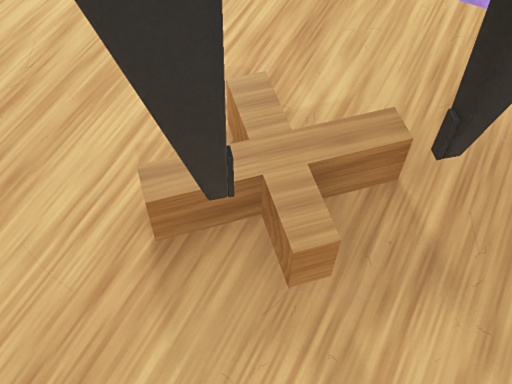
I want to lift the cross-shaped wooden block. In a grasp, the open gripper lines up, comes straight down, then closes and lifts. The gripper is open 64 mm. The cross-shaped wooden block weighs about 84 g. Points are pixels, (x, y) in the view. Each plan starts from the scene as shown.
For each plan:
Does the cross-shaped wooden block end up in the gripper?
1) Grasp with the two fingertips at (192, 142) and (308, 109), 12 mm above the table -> Yes.
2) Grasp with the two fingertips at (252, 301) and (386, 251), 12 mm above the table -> No.
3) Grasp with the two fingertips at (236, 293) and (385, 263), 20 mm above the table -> No.
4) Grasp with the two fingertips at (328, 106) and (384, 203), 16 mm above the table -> Yes.
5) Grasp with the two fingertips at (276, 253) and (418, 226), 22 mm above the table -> Yes.
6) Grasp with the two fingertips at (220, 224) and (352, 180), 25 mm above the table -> Yes.
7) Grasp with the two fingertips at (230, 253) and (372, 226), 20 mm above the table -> Yes.
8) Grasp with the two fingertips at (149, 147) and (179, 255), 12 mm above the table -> Yes.
